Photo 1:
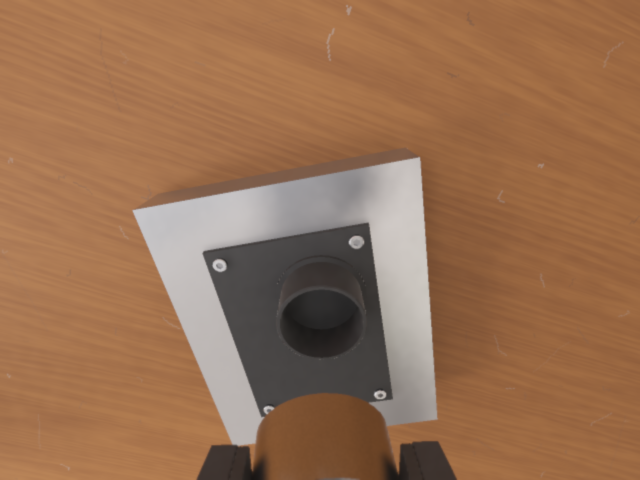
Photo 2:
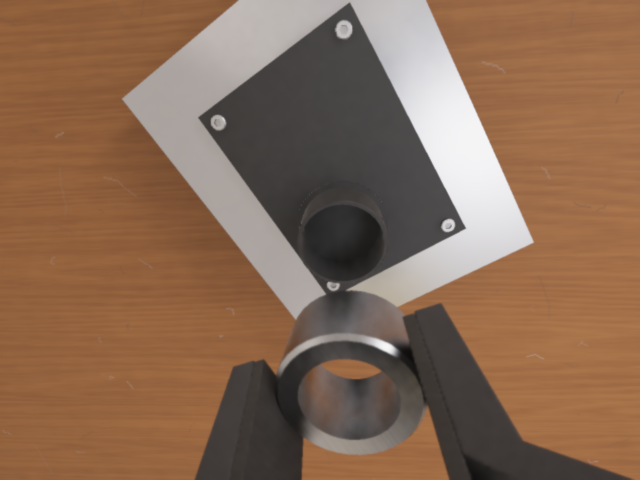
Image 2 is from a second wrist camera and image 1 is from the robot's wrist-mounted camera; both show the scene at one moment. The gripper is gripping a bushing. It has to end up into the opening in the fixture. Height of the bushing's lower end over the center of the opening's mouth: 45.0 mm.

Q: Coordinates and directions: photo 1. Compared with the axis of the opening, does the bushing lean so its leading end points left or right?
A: left
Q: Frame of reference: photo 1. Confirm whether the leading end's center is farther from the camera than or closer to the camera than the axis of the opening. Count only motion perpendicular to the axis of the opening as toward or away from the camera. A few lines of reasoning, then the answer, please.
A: Photo 1: leading end at (322, 436), opening at (321, 325)
Photo 2: leading end at (352, 345), opening at (342, 244)
Let g be the gap along the axis, d the offset away from photo 1's camera, and s the offset to the right in photo 1
s ≈ -0.2 mm
In photo 1 it looks 23.4 mm out along the axis: 0.61 g + 0.79 d = 23.4
In photo 2 it looks 22.9 mm out along the axis: 0.41 g - 0.85 d + 0.33 s = 22.9
Solving: g = 45.1 mm, d = -5.2 mm
Answer: closer
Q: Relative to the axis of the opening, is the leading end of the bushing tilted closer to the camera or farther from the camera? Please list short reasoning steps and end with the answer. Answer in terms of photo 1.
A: If it were straight, the bushing would be seen about 54° from end-on
It's seen about 58° from end-on
Its rear end leans 58 - 54 = 4° farther from the camera, so its leading end points closer to the camera
Answer: closer
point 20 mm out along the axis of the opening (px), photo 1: (322, 369)
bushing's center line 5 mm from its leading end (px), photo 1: (323, 460)
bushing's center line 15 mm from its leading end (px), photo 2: (348, 396)
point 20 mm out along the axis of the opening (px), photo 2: (342, 273)
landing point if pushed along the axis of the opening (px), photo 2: (348, 257)
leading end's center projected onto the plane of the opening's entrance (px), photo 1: (320, 312)
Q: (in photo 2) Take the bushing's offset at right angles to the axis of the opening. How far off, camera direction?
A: 4.9 mm too far from the camera.
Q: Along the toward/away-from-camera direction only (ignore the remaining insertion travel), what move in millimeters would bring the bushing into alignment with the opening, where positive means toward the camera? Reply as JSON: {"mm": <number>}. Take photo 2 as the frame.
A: {"mm": 4.9}
